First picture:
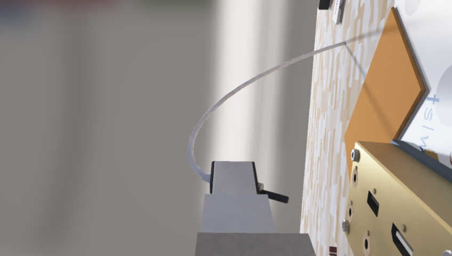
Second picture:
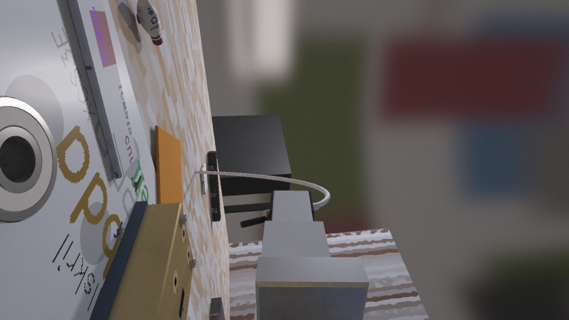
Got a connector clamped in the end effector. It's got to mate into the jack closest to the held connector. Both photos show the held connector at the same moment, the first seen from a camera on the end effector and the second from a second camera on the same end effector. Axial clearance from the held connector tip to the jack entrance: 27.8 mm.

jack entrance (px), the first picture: [350, 212]
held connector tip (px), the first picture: [288, 200]
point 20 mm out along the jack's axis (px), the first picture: [305, 207]
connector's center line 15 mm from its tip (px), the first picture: [258, 192]
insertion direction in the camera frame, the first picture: [0.99, 0.08, -0.15]
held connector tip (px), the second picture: [240, 224]
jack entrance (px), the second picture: [183, 233]
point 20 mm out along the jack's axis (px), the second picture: [225, 229]
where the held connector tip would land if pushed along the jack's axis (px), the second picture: [184, 229]
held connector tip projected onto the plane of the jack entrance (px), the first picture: [348, 207]
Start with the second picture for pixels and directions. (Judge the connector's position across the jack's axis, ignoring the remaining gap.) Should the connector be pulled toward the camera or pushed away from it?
pulled
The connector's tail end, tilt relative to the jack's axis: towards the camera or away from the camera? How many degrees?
away, 13°
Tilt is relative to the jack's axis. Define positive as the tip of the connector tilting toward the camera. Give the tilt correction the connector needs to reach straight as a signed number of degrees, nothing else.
-13
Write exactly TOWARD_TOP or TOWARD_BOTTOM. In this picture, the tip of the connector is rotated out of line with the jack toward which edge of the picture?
TOWARD_BOTTOM
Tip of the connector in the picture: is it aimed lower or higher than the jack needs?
lower
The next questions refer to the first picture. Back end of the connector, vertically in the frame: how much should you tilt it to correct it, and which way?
9°, down
